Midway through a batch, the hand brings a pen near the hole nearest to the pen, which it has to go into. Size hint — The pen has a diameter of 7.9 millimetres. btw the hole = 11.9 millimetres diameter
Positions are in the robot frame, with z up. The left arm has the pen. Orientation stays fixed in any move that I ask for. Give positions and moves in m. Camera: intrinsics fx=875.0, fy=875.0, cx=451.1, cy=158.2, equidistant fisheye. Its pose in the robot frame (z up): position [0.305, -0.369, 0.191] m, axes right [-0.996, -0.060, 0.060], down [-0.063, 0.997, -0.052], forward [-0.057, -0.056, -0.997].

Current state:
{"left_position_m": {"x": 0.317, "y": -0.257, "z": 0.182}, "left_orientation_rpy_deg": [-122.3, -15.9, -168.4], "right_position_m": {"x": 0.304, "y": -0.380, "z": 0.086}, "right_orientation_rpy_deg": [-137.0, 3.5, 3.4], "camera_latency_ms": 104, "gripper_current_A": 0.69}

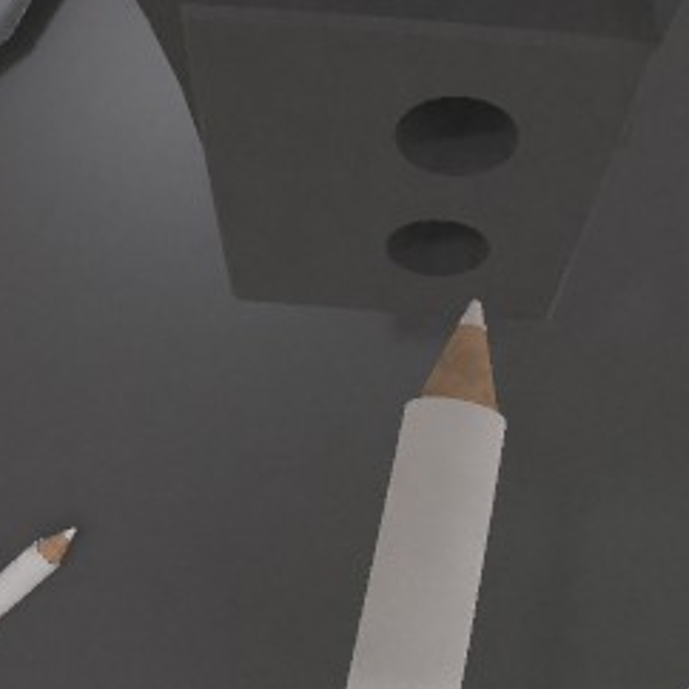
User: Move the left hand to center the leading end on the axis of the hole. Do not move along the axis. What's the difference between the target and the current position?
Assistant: {"x": 0.002, "y": 0.000, "z": 0.000}
